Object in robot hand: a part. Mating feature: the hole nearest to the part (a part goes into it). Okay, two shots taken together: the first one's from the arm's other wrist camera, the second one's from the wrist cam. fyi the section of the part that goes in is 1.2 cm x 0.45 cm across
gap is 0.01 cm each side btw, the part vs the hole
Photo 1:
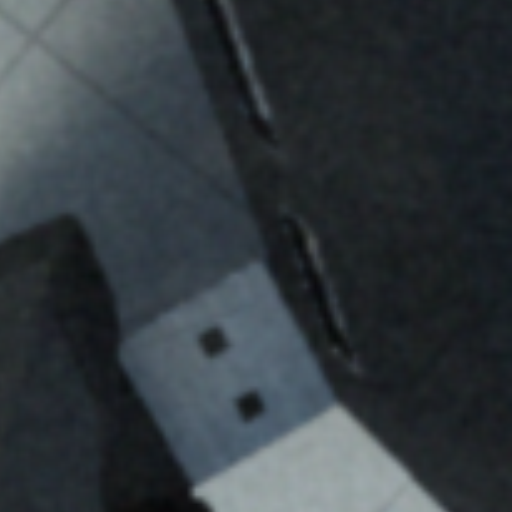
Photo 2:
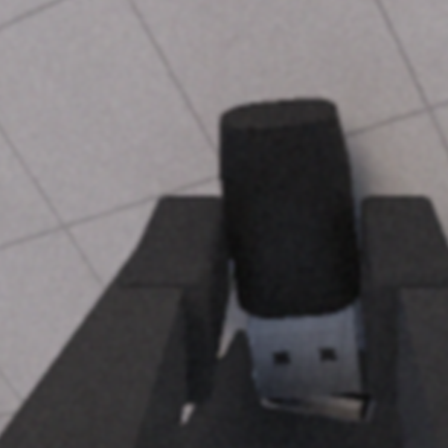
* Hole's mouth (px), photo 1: (320, 289)
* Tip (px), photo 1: (296, 324)
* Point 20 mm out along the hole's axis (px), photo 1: (70, 427)
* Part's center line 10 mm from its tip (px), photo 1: (172, 397)
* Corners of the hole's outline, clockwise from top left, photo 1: (280, 206), (310, 232), (358, 370), (328, 341)
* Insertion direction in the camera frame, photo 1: [0.87, -0.48, 0.11]
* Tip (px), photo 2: (309, 386)
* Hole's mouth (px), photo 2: (319, 398)
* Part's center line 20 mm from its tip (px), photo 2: (292, 234)
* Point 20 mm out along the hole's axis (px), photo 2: (314, 262)
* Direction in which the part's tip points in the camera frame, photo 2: [0.10, 0.91, 0.41]
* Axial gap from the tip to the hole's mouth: 3 mm
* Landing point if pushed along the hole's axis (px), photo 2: (310, 404)
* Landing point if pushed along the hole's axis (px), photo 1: (330, 305)

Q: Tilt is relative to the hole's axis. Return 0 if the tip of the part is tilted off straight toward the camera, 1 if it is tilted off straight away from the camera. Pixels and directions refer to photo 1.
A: 0

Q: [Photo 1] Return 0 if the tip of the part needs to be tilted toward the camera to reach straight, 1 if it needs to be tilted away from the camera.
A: 1

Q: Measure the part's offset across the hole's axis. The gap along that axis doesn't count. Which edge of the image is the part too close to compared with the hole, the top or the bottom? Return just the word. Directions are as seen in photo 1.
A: bottom

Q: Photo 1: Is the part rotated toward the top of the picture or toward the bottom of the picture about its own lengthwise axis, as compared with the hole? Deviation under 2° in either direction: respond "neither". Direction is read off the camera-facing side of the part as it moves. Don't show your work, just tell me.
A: Up
